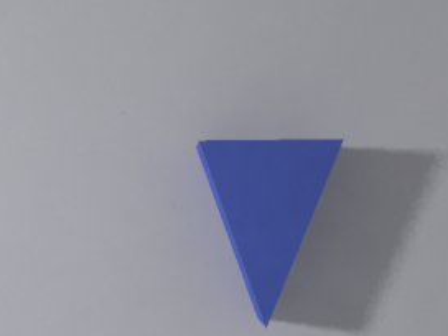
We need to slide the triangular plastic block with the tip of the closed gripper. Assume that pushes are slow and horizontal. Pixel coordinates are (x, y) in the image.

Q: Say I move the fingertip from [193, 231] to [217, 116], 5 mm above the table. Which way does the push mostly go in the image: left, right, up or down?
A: up

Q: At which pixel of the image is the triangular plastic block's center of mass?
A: [264, 205]

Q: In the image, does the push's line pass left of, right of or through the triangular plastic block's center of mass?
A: Left of it

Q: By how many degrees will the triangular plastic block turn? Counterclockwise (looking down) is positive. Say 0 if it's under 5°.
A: -24
